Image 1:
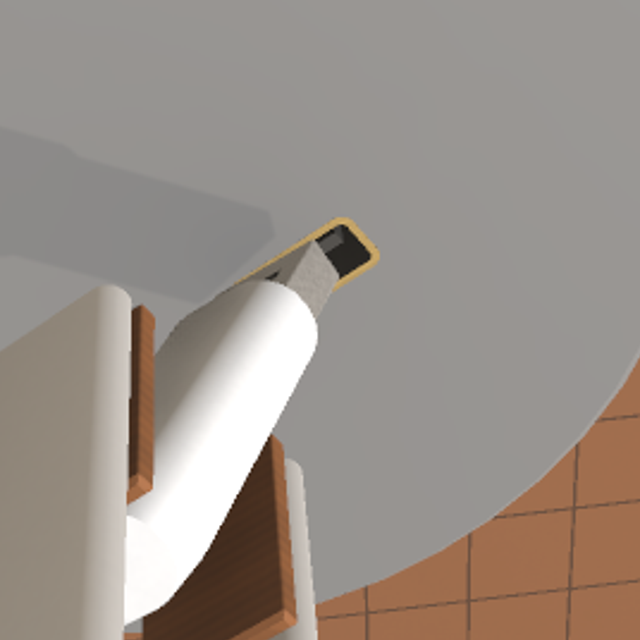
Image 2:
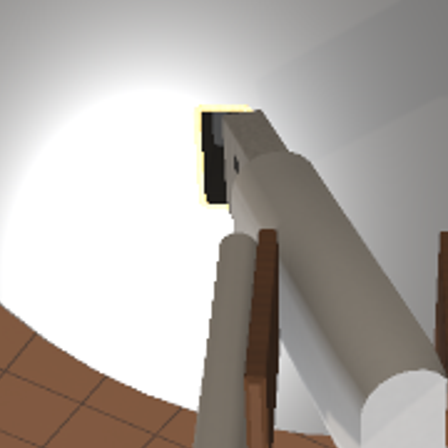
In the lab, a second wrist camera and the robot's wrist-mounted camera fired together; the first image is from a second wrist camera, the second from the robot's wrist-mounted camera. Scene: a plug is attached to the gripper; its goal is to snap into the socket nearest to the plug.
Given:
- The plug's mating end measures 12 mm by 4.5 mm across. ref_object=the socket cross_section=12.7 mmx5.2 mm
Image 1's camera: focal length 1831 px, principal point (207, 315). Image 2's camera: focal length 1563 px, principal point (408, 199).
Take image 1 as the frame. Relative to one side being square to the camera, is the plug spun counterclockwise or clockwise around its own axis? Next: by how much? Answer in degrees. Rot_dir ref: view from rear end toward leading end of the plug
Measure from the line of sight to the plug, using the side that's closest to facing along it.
25 degrees clockwise
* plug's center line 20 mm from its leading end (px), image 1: (219, 378)
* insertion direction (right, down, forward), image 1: [-0.02, -0.59, 0.81]
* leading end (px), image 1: (277, 286)
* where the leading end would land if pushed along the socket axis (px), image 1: (275, 268)
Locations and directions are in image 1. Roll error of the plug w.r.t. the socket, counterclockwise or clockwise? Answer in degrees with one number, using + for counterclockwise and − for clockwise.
0
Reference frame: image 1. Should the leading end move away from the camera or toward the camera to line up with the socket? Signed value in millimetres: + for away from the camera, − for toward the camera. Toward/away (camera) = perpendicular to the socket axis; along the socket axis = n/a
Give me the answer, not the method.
1.0
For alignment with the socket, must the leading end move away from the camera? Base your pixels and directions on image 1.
yes
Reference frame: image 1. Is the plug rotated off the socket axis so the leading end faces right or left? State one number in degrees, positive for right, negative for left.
16
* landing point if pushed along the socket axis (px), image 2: (246, 145)
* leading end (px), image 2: (244, 160)
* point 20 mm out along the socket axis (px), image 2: (211, 269)
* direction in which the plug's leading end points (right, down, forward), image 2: [-0.35, -0.46, 0.82]
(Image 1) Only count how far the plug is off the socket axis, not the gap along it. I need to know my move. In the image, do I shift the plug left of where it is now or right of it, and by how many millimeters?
Right of it, 2.7 mm
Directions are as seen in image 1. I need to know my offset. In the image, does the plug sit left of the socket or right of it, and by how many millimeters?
Left of it, 2.7 mm
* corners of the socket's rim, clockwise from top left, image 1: (235, 290), (342, 221), (374, 257), (268, 324)
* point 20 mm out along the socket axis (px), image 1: (318, 404)
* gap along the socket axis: 3.0 mm
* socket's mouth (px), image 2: (226, 158)
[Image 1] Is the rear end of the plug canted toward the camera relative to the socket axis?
yes
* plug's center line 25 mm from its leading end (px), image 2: (311, 273)
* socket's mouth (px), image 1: (304, 273)
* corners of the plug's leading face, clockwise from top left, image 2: (221, 114), (261, 108), (266, 204), (227, 211)
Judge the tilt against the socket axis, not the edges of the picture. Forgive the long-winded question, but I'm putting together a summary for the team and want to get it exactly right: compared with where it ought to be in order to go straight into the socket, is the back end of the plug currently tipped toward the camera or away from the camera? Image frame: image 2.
Toward
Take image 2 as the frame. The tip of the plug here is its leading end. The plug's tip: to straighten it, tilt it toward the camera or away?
Toward, by 10°.
